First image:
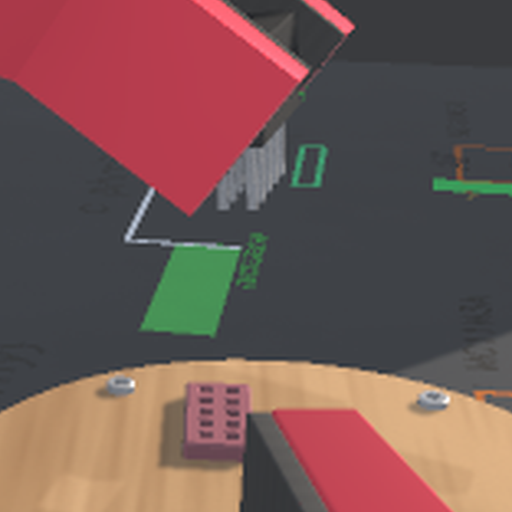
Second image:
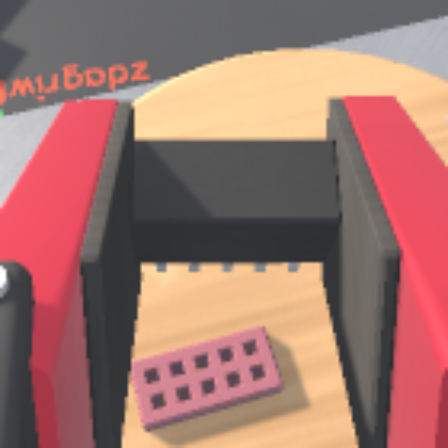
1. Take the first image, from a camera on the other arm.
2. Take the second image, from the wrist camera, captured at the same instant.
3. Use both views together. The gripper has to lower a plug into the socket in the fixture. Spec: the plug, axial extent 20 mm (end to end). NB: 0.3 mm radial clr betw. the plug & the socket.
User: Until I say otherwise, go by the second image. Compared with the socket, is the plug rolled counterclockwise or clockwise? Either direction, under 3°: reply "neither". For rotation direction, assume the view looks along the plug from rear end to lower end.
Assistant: clockwise
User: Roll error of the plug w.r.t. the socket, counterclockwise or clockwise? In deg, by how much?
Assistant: clockwise, 15°
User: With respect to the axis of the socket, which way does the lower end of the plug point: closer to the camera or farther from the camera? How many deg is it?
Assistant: farther, 6°
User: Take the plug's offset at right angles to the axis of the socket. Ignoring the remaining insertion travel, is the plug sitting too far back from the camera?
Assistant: Yes.
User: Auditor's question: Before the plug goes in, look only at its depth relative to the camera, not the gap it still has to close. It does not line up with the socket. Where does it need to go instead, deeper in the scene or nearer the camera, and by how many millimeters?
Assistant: Nearer the camera, 3 mm
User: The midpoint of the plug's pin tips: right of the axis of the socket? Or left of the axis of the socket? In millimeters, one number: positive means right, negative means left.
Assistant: 2
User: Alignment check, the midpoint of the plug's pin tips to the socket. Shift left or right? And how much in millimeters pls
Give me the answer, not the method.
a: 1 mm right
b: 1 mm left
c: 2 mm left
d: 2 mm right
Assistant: c
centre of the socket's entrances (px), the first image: [218, 411]
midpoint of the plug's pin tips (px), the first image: [253, 191]
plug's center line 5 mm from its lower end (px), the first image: [251, 151]
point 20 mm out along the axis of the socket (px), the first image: [227, 274]
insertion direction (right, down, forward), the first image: [0.02, 0.90, 0.44]
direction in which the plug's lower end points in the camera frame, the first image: [0.13, 0.90, 0.41]
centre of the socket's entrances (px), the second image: [206, 374]
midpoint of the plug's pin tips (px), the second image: [226, 251]
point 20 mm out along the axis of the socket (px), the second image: [205, 321]
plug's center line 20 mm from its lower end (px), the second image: [235, 178]
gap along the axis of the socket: 32 mm
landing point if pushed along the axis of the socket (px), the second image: [223, 350]
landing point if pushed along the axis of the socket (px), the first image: [236, 423]
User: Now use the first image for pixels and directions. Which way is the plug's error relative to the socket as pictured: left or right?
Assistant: Right
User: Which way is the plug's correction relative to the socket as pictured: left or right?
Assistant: Left
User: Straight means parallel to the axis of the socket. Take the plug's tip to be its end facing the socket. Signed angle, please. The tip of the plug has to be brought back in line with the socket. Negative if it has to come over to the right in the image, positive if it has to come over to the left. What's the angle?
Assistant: 6°
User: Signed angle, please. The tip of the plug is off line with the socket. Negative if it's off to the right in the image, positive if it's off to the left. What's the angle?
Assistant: -6°
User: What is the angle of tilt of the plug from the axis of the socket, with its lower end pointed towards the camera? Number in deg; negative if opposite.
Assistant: 0
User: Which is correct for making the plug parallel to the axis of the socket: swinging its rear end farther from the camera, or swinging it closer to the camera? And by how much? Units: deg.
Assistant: 0°
